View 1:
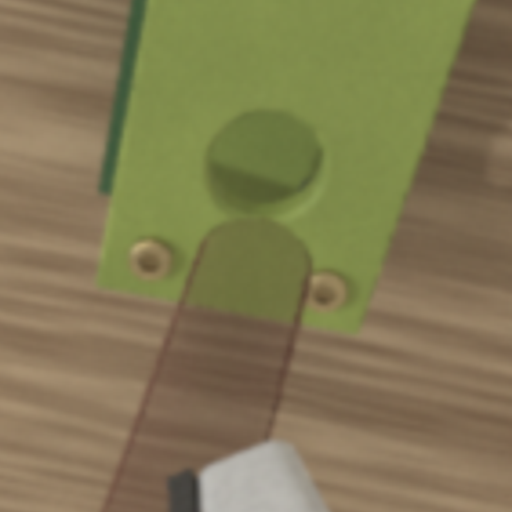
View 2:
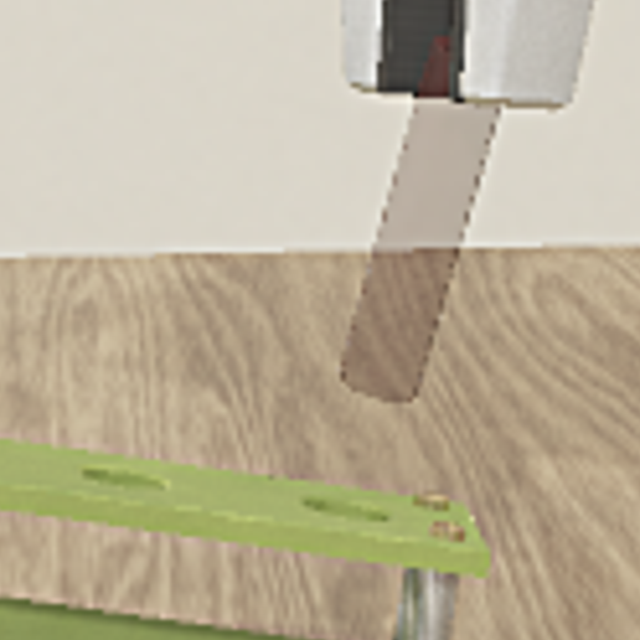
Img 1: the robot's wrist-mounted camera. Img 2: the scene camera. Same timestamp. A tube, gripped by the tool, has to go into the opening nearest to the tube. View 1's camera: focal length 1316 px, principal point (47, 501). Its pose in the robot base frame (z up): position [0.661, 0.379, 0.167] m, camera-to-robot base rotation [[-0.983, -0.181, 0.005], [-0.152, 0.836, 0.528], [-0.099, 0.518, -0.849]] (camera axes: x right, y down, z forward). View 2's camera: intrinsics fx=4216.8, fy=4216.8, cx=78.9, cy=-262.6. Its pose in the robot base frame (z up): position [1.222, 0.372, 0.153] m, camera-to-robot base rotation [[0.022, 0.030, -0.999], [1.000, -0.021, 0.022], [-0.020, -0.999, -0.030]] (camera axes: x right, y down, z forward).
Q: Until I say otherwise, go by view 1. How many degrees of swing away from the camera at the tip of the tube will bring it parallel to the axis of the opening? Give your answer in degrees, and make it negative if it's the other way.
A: 4
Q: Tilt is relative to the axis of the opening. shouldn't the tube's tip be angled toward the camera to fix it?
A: no
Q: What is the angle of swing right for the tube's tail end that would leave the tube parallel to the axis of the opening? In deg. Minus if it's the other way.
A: 10
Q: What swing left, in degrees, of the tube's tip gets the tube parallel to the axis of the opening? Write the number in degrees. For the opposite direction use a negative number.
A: 10
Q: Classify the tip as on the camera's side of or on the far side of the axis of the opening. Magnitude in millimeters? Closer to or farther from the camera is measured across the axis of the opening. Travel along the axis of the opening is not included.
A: 1.1 mm to the far side
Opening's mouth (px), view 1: (266, 168)
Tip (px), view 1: (255, 262)
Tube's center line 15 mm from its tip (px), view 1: (224, 359)
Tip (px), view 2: (376, 387)
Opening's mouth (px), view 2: (347, 508)
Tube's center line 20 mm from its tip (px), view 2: (415, 252)
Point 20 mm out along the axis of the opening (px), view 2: (369, 365)
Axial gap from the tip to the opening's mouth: 17.1 mm
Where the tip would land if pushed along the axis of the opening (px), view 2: (357, 510)
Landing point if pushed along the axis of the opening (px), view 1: (256, 179)
